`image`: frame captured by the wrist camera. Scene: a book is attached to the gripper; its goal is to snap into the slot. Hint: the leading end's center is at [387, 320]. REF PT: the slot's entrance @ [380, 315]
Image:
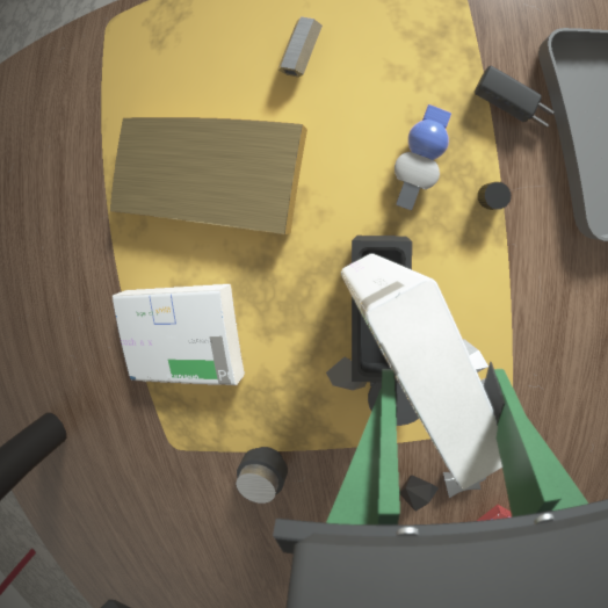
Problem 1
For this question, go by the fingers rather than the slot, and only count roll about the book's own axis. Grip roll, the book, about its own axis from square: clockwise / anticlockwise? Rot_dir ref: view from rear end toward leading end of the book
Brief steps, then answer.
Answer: Across its leading end, its midline runs from [370, 328] to [403, 311]
Square in the fingers, that would run from [368, 320] to [405, 319]
So it's rolled about 28° anticlockwise
Answer: anticlockwise
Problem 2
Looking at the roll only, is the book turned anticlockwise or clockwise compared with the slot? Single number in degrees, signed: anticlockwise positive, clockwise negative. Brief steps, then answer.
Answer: Across its leading end, its midline runs from [370, 328] to [403, 311]
Matched to the slot, that would run from [368, 320] to [405, 319]
So it's rolled about 28° anticlockwise
Answer: 28
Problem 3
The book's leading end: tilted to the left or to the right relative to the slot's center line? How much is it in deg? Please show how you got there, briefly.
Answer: Leading end at [387, 320]
50 mm back along its center line: [406, 344]
If it were straight, that would be at [389, 350]
The difference has a component of 18.0 px to the right
At about 2.1 px/mm, that's 18.0 / 2.1 = 8.6 mm
Its rear end leans asin(8.6 / 50) = 10° that way, so its leading end points to the left
Answer: left, 10 degrees
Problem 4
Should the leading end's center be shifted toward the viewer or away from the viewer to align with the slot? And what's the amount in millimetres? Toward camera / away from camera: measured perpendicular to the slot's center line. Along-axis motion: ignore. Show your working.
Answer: Leading end at [387, 320], slot at [380, 315]
Gap along the axis ≈ 12.1 mm
Pushed straight in, it lands at [386, 314]
Its miss has a component of 0.3 px toward the viewer
Scale that way ≈ 1.51 px/mm
Offset = 0.3 / 1.51 = 0.2 mm
Answer: away, 0.2 mm
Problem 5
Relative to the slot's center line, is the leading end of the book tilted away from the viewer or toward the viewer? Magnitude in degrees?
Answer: away, 2 degrees
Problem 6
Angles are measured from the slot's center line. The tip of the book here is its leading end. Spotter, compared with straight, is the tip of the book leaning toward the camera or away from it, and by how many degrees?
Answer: Away from the camera, 2°
